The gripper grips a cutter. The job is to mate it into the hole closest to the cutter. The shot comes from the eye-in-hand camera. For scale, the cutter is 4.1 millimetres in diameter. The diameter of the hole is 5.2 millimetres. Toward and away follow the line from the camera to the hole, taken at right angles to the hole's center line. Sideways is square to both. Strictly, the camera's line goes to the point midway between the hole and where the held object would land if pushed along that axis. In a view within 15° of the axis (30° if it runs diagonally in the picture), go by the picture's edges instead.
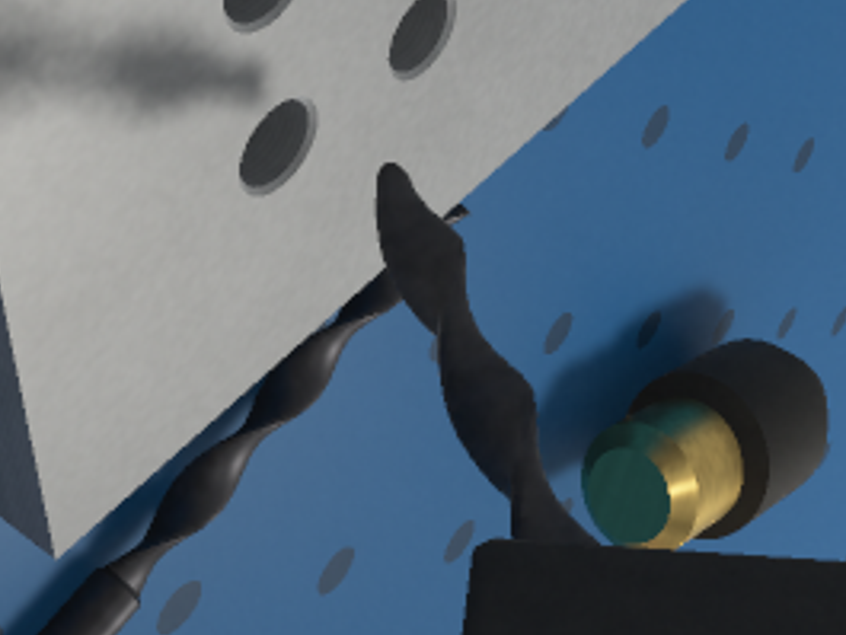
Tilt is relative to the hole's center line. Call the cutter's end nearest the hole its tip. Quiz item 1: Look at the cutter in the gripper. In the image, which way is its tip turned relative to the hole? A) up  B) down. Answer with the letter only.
A

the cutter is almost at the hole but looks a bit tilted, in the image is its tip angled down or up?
its tip is angled up.

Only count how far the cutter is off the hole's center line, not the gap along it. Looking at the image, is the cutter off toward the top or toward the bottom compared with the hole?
It's off toward the top of the image.

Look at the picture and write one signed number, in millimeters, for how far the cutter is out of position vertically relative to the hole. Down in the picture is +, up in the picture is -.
-1.2 mm

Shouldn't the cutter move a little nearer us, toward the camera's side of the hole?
Yes

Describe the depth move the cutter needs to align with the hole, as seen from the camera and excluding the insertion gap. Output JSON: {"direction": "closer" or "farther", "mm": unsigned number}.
{"direction": "closer", "mm": 0.9}

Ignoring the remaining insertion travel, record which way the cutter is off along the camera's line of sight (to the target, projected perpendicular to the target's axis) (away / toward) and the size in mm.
Away, 0.9 mm

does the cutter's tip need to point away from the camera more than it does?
no

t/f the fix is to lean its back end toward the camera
false

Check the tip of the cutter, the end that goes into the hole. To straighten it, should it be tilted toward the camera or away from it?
Toward the camera
